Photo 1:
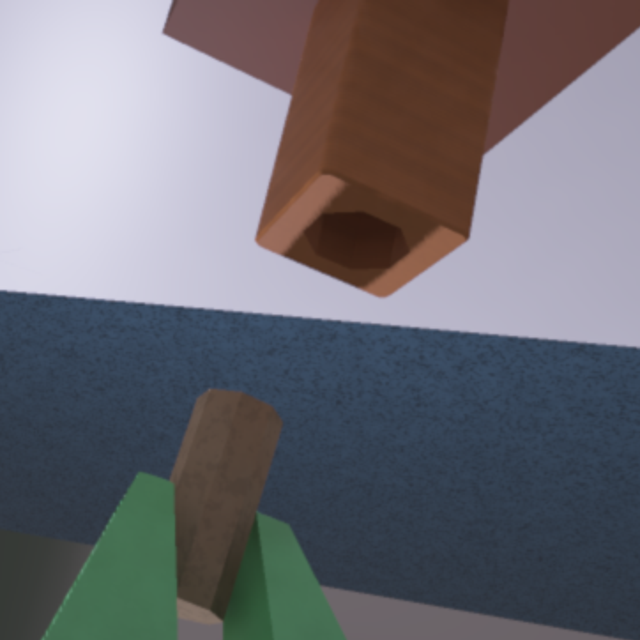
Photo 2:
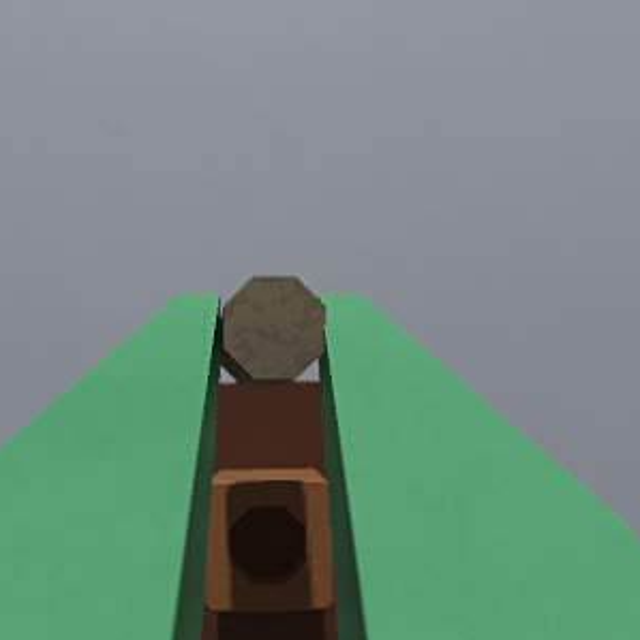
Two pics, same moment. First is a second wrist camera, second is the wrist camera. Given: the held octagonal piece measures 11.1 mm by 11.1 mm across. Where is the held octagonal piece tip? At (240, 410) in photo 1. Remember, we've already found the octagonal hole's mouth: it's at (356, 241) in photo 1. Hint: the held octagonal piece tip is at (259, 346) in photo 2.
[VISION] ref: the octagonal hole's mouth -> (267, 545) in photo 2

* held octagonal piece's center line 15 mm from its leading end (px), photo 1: (207, 512)
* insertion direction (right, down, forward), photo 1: [0.23, -0.91, 0.35]
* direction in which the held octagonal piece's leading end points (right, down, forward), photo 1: [0.30, -0.88, 0.37]
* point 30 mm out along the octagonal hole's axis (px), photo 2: (267, 576)
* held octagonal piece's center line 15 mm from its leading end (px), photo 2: (267, 337)
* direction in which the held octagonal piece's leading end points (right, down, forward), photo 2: [-0.07, 0.10, 0.99]
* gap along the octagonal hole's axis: 12.8 mm
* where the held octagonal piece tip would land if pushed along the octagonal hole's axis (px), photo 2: (260, 353)
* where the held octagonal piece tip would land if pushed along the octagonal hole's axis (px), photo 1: (260, 327)

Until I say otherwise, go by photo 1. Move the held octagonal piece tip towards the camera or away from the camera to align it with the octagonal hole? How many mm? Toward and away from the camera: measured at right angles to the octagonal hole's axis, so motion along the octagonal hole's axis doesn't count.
26.5 mm towards

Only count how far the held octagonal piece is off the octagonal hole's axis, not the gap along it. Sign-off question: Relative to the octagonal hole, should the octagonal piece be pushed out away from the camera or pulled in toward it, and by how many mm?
In toward the camera, 26.5 mm

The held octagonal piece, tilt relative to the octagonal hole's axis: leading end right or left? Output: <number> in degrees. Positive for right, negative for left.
4

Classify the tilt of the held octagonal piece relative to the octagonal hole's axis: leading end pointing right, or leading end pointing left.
right

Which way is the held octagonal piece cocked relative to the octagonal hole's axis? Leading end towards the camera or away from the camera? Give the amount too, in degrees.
1 degree away

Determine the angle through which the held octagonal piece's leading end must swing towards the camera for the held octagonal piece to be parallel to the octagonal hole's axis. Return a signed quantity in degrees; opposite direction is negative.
1
